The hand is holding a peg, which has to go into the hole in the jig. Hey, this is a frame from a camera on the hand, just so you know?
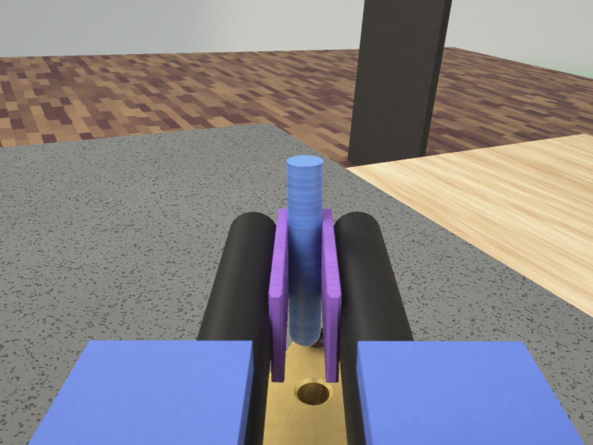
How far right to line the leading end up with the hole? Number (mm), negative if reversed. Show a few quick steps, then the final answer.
Leading end at (305, 343), hole at (313, 390)
Gap along the axis ≈ 10.5 mm
Pushed straight in, it lands at (305, 380)
Its miss has a component of 8.4 px left
Scale that way ≈ 4.47 px/mm
Offset = 8.4 / 4.47 = 1.9 mm
So: 1.9

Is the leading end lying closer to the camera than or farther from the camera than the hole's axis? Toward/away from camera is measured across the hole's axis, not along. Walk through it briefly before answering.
Leading end at (305, 343), hole at (313, 390)
Gap along the axis ≈ 10.5 mm
Pushed straight in, it lands at (305, 380)
Its miss has a component of 10.0 px farther from the camera
Scale that way ≈ 3.09 px/mm
Offset = 10.0 / 3.09 = 3.2 mm
So: farther
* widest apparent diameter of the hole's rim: 32 px
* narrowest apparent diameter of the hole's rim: 23 px
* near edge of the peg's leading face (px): (304, 347)
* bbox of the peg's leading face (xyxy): [297, 338, 312, 347]
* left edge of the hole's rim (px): (297, 390)
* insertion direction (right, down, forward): [0.01, 0.91, 0.42]
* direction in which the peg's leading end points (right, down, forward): [0.01, 0.91, 0.42]
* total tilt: 0°
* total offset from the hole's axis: 3.7 mm
